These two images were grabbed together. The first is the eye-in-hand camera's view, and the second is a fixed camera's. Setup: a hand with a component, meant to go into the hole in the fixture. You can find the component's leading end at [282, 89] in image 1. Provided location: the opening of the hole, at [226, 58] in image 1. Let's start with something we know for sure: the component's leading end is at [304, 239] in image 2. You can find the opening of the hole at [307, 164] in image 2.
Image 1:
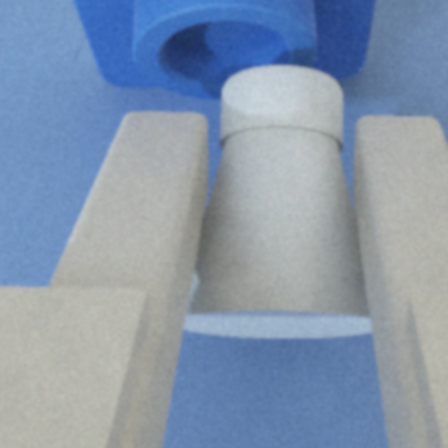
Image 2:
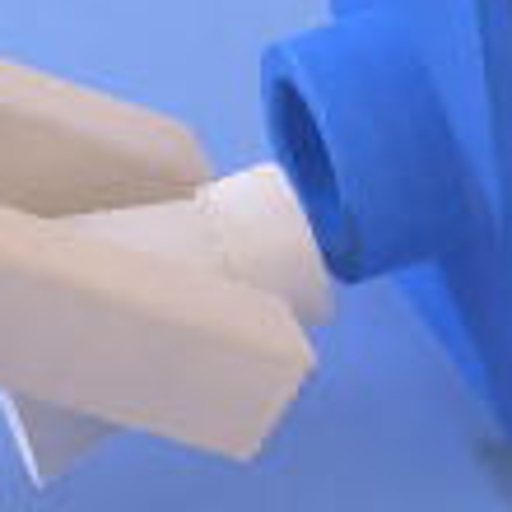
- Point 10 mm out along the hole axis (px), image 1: [227, 117]
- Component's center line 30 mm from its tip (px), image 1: [278, 290]
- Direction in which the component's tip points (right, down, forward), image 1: [0.01, -0.91, 0.41]
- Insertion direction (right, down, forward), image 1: [-0.06, -0.86, 0.50]
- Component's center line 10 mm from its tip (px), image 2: [215, 274]
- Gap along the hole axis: 4.1 mm
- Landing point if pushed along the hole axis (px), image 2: [340, 227]
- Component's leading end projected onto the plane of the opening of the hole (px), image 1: [281, 66]
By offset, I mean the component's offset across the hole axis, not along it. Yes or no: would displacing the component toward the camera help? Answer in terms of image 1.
Yes
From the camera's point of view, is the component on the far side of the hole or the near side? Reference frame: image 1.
The far side
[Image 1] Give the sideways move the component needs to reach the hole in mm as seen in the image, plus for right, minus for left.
-8.4 mm
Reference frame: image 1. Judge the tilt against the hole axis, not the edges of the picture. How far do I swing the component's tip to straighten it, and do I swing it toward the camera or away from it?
6°, away from the camera
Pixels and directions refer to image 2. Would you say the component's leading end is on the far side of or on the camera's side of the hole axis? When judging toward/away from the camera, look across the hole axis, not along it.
Camera's side
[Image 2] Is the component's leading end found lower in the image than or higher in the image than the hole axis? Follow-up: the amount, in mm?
Lower, 7.5 mm
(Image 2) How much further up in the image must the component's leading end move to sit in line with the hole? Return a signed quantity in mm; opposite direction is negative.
7.5
